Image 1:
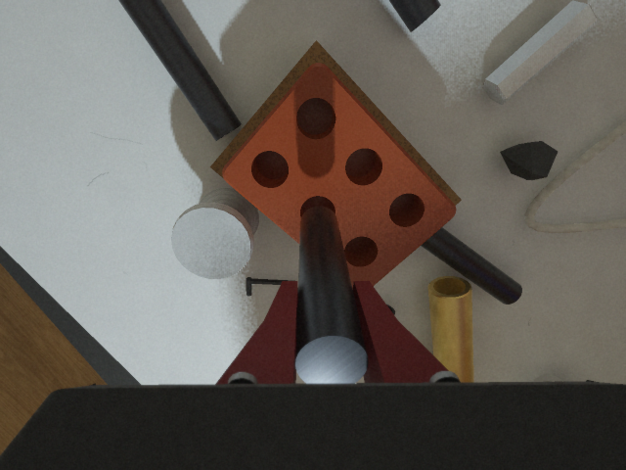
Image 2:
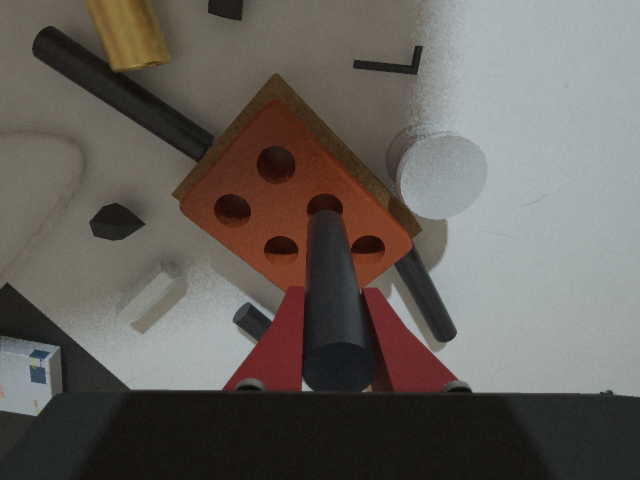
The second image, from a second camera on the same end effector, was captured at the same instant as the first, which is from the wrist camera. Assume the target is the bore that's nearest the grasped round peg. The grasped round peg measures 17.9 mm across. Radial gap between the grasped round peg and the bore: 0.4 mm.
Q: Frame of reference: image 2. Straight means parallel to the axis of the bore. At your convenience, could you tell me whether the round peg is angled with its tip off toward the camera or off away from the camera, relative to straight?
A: Away

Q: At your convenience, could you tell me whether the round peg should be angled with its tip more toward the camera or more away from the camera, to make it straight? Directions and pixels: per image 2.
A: Toward

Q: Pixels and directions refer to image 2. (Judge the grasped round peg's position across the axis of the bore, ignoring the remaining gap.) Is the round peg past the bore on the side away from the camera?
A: Yes
